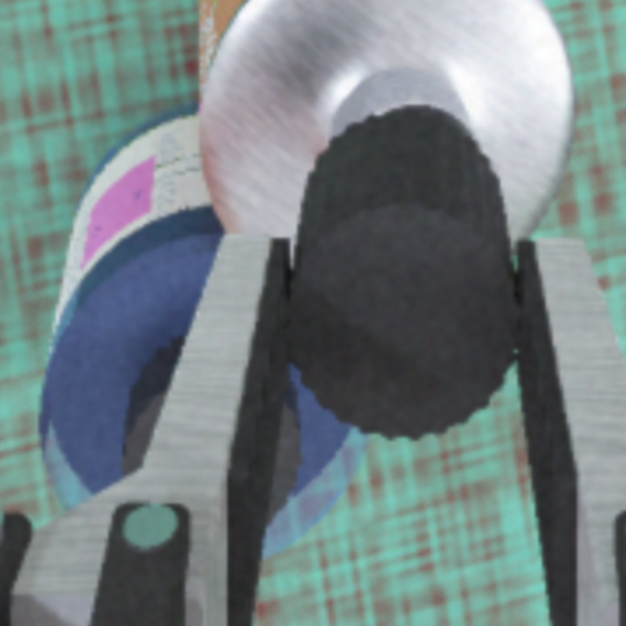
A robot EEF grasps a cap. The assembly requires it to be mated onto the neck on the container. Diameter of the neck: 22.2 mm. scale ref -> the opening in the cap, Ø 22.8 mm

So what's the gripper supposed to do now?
Tilt the cap's back end 10 degrees right, pivoting on its leading end. Move the cap 2.8 mm right. Then guide it straight on.
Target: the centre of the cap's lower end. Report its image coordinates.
[403, 210]
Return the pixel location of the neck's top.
[412, 177]
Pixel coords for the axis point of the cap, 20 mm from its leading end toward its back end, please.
[402, 299]
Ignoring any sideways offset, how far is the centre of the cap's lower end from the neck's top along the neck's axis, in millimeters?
8.1 mm
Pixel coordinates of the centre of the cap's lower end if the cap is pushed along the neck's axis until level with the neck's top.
[393, 182]
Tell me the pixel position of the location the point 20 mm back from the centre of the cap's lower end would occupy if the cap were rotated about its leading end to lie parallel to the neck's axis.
[429, 294]
